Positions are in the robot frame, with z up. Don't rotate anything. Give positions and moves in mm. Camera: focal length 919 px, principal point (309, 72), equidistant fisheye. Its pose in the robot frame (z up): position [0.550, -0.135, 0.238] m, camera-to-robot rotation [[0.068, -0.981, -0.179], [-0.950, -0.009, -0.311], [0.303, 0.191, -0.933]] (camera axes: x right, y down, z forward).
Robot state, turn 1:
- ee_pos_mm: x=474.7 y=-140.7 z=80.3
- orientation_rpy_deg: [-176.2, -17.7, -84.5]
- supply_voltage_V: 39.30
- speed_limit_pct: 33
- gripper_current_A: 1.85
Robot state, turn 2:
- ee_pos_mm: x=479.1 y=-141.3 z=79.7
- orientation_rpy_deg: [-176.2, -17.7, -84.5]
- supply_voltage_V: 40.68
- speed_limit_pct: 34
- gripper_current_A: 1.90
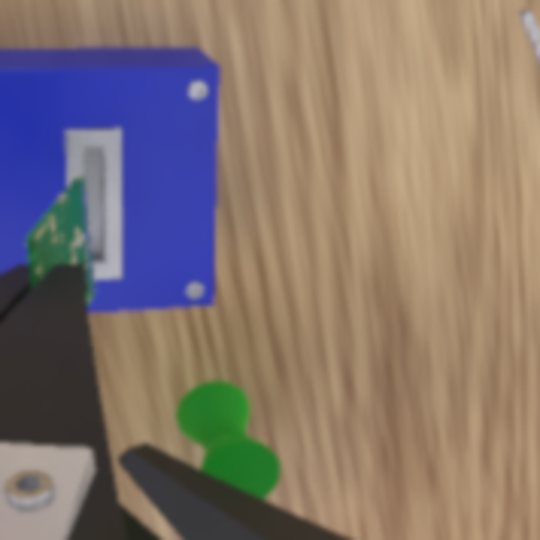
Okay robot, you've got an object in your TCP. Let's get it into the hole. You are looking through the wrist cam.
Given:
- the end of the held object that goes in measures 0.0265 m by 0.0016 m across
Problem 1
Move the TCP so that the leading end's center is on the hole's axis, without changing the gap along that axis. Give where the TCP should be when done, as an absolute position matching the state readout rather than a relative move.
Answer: x=476.2 y=-145.3 z=79.7
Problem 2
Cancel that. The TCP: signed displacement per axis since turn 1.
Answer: x=4.4 y=-0.6 z=-0.6
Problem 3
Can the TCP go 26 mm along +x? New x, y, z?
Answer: x=505.1 y=-141.3 z=79.7
